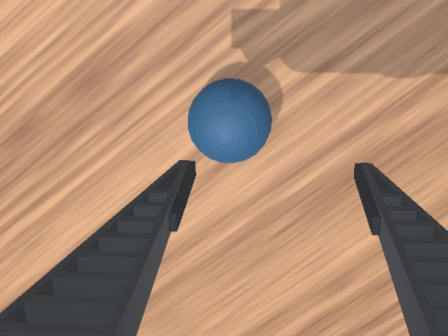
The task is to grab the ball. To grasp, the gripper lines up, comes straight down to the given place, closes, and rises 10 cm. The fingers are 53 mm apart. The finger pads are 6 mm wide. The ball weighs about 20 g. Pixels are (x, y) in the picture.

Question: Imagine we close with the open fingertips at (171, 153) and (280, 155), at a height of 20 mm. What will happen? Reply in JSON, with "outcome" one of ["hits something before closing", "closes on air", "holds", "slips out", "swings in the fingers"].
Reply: {"outcome": "slips out"}
